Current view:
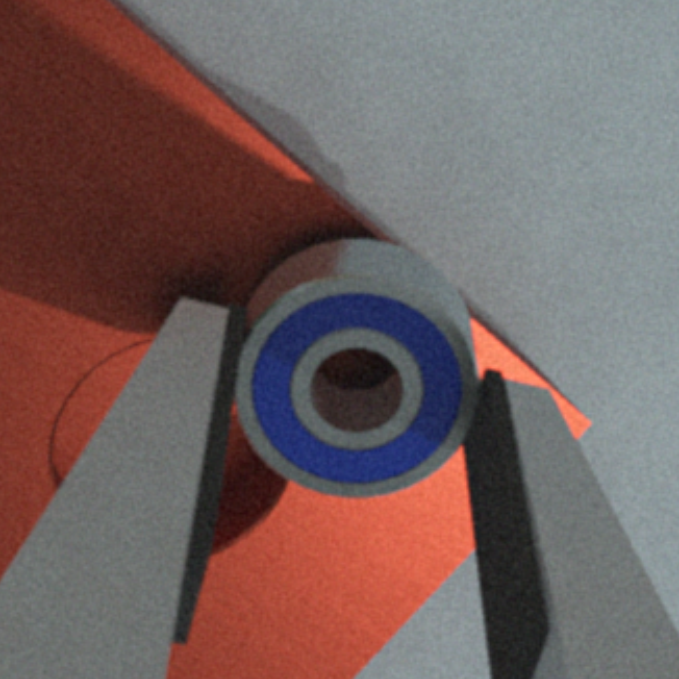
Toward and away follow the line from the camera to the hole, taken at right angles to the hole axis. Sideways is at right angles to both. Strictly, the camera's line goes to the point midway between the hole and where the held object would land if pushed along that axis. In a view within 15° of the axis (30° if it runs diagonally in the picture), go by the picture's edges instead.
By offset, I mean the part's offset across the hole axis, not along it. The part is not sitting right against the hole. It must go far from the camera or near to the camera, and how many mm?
Far from the camera, by 2 mm.
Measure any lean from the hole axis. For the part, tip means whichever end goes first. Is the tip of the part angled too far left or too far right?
Too far right
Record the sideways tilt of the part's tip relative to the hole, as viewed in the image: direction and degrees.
Right, 14°
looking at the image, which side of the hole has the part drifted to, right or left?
right
